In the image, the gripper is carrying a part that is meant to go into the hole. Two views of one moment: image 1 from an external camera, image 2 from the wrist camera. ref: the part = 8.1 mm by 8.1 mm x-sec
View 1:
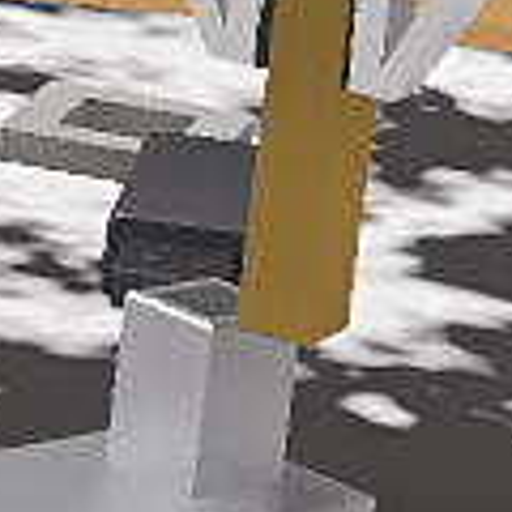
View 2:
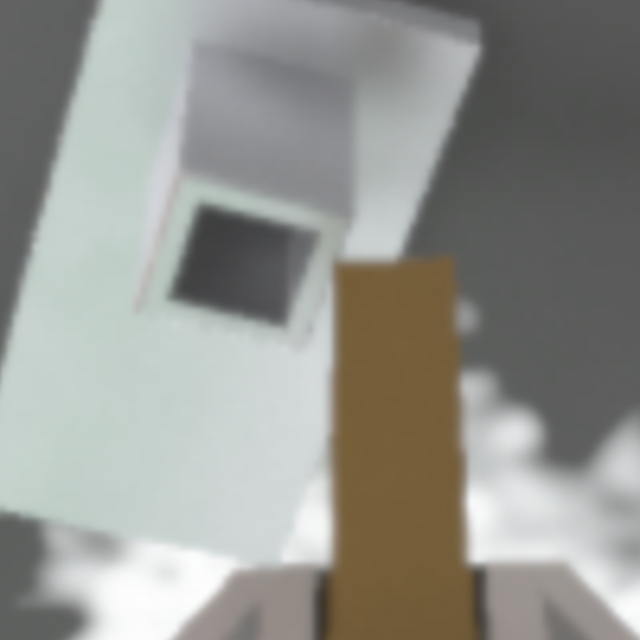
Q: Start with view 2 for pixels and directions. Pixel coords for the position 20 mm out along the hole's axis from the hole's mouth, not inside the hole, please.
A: [230, 458]
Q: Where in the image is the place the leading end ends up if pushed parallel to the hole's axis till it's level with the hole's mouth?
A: [394, 302]
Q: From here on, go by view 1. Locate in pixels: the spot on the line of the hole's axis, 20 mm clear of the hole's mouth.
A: [237, 101]
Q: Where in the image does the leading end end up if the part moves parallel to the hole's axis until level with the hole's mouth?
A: [291, 332]
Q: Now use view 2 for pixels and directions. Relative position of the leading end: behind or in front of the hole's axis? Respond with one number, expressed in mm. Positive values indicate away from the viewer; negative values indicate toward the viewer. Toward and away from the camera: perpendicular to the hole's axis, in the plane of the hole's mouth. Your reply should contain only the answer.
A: 2.7
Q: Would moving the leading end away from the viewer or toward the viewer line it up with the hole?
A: toward
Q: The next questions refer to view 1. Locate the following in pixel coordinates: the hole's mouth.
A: [213, 300]
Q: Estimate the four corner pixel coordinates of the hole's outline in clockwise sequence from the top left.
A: [152, 293], [214, 283], [275, 308], [213, 318]
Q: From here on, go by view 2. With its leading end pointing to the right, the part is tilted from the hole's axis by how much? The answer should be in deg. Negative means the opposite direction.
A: 0
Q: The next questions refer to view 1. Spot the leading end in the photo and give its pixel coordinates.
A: [291, 330]
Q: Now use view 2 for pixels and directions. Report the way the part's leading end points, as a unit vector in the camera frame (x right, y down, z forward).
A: [-0.02, -0.70, 0.71]
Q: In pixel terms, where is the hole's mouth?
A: [242, 266]
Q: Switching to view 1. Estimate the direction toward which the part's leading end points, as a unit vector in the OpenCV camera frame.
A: [-0.10, 0.96, 0.24]
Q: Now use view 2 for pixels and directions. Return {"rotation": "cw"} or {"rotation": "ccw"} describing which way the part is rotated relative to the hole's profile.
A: {"rotation": "ccw"}
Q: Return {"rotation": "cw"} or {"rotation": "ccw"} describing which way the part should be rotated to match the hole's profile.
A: {"rotation": "cw"}
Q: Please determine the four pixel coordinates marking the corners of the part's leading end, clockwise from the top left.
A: [339, 261], [447, 259], [448, 344], [342, 347]
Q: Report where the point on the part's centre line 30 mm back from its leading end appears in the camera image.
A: [401, 611]
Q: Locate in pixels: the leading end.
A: [394, 303]
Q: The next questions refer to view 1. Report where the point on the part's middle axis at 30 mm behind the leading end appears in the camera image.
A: [329, 27]
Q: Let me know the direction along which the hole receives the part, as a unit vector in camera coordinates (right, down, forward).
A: [-0.10, 0.96, 0.24]
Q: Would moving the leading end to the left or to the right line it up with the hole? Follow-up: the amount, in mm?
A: left, 7.7 mm
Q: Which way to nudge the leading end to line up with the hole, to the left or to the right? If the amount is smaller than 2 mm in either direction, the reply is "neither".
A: left
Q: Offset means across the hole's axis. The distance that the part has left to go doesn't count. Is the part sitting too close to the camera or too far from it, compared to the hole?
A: Too close
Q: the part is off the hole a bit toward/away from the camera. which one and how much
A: toward, 7.2 mm
